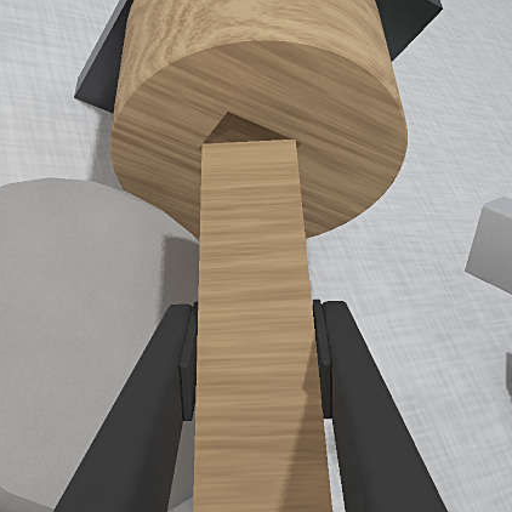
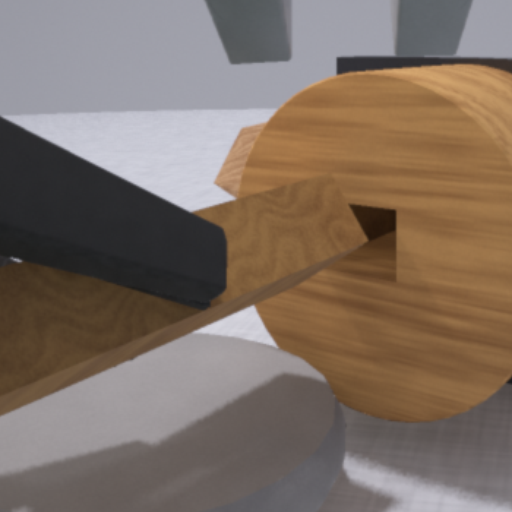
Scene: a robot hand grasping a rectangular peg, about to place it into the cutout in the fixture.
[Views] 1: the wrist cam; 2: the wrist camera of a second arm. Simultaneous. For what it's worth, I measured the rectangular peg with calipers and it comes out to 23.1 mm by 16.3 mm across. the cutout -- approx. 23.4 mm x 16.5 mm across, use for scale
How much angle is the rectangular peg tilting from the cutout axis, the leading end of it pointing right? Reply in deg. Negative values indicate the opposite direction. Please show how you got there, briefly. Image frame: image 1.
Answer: Leading end at (250, 163)
50 mm back along its center line: (256, 339)
If it were straight, that would be at (256, 339)
The difference has a component of 0.0 px left
At about 4.78 px/mm, that's 0.0 / 4.78 = 0.0 mm
Its back end leans asin(0.0 / 50) = 0° that way
=> 0
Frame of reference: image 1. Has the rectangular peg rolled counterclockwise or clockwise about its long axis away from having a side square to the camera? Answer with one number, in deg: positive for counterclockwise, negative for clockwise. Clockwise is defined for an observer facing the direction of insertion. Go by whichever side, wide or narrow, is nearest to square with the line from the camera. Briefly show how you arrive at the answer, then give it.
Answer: Across its leading end, its midline runs from (205, 166) to (295, 161)
Square to the camera, that would run from (205, 165) to (295, 162)
So it's rolled about 1° counterclockwise
=> 1
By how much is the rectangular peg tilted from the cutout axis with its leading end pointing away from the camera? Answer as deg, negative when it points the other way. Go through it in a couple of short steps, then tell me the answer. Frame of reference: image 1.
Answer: If it were straight, the rectangular peg would be seen about 47° from end-on
It's seen about 47° from end-on
Its back end leans 47 - 47 = 0°
=> 0
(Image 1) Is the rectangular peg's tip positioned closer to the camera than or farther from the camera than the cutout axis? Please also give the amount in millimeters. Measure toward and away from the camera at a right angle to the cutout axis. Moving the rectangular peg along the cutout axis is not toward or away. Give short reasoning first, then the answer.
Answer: Image 1: leading end at (250, 163), cutout at (249, 146)
Image 2: leading end at (313, 231), cutout at (351, 239)
Let g be the gap along the axis, d the offset away from image 1's camera, and s the offset to the right in image 1
s ≈ 0.0 mm
In image 1 it looks 4.4 mm out along the axis: 0.72 g + 0.7 d = 4.4
In image 2 it looks -4.8 mm across the axis (down is positive): 0.99 d - 0.13 s = -4.8
Solving: g = 10.8 mm, d = -4.8 mm
=> 4.8 mm closer
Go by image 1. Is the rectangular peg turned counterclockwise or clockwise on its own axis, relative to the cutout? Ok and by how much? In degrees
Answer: 34° counterclockwise
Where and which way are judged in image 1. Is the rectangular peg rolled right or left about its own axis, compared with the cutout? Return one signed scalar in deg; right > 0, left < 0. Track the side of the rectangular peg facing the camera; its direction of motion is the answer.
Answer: -34
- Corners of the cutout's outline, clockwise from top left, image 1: (227, 111), (302, 143), (269, 178), (197, 150)
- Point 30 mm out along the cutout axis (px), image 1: (252, 234)
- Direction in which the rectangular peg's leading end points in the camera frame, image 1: [-0.02, -0.77, 0.64]
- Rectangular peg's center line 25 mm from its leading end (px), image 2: (235, 260)
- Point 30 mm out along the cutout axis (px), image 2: (266, 274)
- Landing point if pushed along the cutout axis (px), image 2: (341, 220)
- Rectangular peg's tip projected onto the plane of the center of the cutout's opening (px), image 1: (248, 134)
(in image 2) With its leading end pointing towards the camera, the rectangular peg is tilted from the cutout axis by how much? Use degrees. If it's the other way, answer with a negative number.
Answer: 0
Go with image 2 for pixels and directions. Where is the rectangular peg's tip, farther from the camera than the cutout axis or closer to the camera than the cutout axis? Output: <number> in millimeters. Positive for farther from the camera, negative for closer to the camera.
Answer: 0.8
